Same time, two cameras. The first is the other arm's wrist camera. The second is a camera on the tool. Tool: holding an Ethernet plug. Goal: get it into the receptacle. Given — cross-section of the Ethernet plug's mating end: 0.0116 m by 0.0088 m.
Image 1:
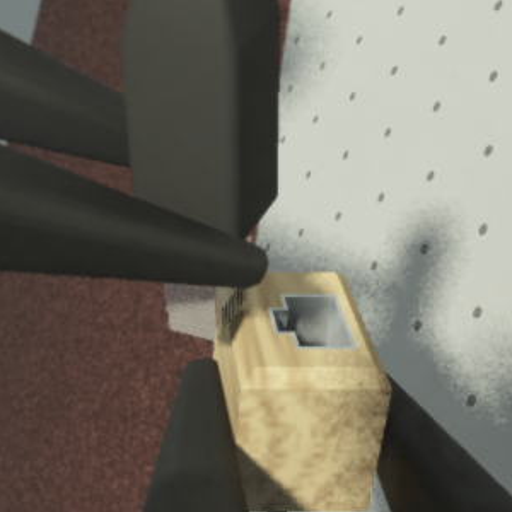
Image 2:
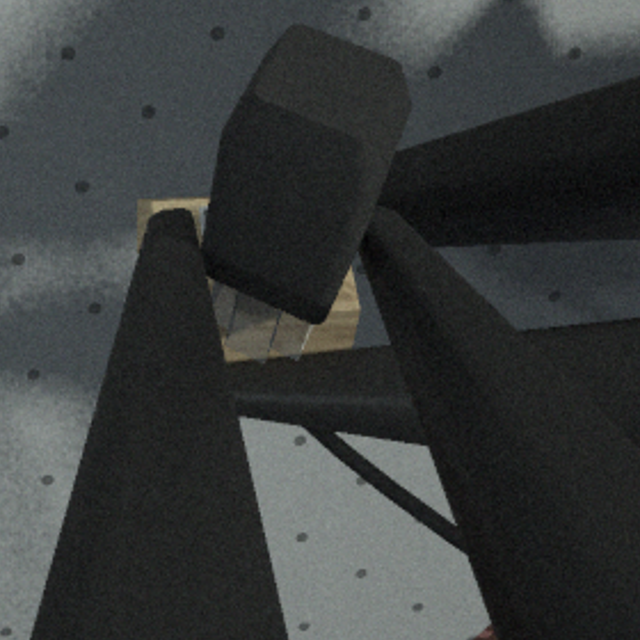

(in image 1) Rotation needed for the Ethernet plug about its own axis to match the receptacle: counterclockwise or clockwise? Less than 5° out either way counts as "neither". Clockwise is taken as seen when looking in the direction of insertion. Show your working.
Across its leading end, its midline runs from x=181, y=303 to x=241, y=319
Matched to the receptacle, that would run from x=178, y=313 to x=244, y=309
So it's rolled about 29° clockwise
Answer: Counterclockwise

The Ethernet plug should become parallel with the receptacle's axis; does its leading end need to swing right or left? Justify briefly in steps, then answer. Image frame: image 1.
Leading end at x=211, y=311
30 mm back along its center line: x=204, y=103
If it were straight, that would be at x=225, y=96
The difference has a component of 18.9 px left
At about 8.66 px/mm, that's 18.9 / 8.66 = 2.2 mm
Its tail end leans asin(2.2 / 30) = 4° that way, so its leading end points right
Answer: Left

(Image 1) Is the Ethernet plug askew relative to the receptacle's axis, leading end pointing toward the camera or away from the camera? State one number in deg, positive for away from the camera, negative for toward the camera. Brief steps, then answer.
Leading end at x=211, y=311
30 mm back along its center line: x=204, y=103
If it were straight, that would be at x=225, y=96
The difference has a component of 7.0 px toward the camera
At about 3.15 px/mm, that's 7.0 / 3.15 = 2.2 mm
Its tail end leans asin(2.2 / 30) = 4° that way, so its leading end points away from the camera
Answer: 4
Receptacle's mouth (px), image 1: x=317, y=320
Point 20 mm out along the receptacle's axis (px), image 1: x=335, y=185
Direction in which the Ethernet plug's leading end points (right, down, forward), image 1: [0.08, 0.82, 0.56]
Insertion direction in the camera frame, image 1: [0.00, 0.86, 0.52]
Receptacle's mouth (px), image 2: x=251, y=229
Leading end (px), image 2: x=261, y=318
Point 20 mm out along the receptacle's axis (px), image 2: x=261, y=125
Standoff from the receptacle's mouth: 1.2 mm
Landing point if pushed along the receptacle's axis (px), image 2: x=261, y=324
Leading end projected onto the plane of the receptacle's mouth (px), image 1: x=210, y=318
